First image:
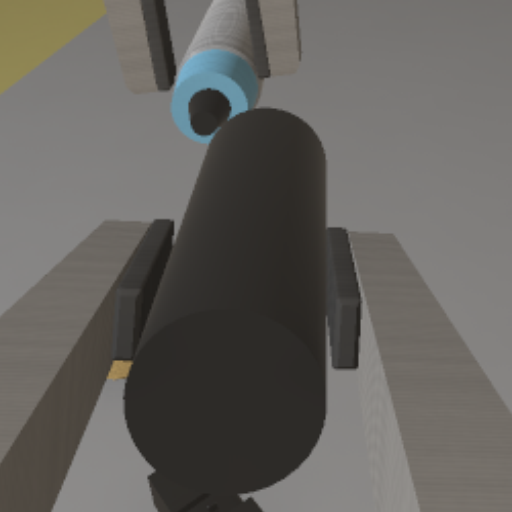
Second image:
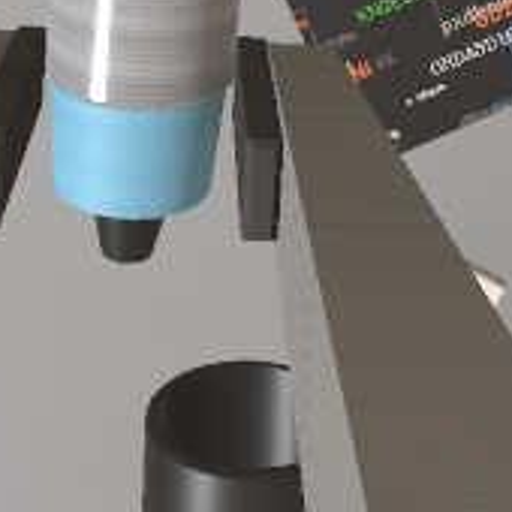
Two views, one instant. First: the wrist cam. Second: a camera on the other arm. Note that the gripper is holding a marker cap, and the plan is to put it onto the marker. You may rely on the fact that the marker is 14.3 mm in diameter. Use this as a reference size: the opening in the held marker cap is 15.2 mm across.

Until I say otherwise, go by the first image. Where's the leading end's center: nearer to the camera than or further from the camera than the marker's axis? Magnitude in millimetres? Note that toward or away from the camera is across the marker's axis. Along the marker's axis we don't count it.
Nearer, 3.3 mm
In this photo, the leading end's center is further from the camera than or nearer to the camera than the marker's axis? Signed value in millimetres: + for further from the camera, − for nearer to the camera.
-3.3
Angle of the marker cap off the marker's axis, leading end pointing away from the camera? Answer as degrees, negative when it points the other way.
+5
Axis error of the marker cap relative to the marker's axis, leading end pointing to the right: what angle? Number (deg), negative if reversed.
0
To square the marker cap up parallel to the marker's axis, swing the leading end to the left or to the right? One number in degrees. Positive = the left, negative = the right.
0
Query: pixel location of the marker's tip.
(203, 123)
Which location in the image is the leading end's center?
(265, 165)
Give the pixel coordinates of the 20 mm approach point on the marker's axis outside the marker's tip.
(179, 187)
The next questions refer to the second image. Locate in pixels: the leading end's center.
(250, 413)
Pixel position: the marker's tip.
(127, 249)
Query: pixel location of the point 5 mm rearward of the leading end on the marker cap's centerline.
(248, 474)
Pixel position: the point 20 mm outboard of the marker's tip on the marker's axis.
(109, 487)
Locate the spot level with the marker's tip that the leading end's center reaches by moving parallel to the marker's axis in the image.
(262, 248)
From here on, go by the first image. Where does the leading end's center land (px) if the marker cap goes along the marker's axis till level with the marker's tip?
(274, 122)
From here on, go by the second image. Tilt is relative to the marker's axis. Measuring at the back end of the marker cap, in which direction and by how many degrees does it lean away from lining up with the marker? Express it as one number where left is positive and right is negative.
-2°
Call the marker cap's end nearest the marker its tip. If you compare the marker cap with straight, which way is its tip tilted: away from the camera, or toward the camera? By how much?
Away from the camera, 5 degrees
